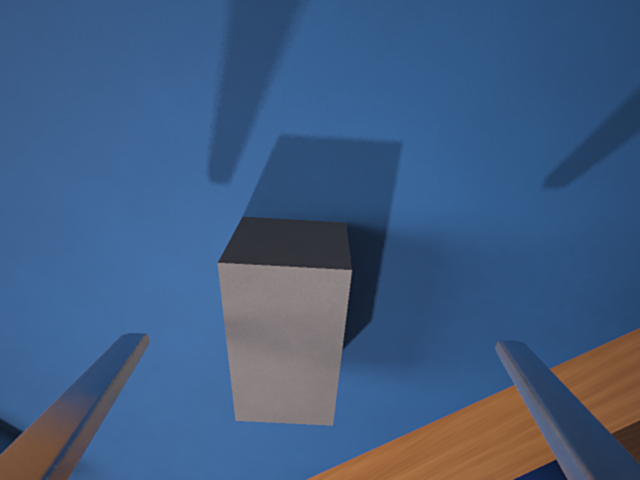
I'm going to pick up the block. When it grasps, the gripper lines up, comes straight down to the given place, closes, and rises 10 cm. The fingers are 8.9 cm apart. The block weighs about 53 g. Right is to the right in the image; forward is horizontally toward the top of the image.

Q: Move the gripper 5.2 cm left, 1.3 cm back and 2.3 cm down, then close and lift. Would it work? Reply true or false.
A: false

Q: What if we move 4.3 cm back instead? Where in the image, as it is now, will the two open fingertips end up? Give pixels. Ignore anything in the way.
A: [182, 435] and [461, 441]
